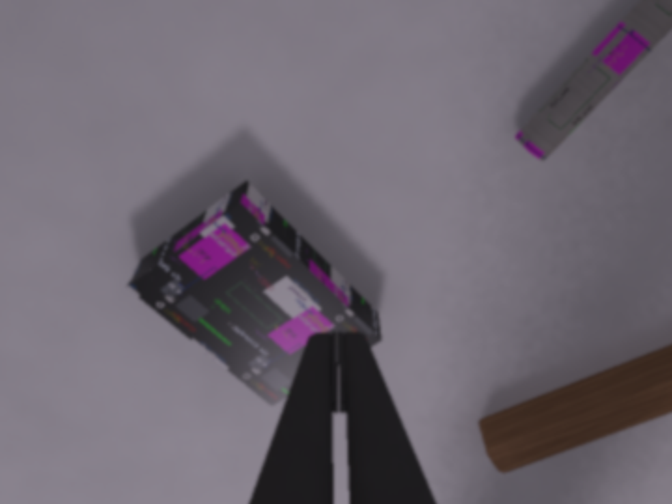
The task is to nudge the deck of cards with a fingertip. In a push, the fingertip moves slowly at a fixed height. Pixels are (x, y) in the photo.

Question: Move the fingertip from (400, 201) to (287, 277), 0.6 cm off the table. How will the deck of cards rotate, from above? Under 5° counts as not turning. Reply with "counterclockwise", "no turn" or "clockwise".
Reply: no turn
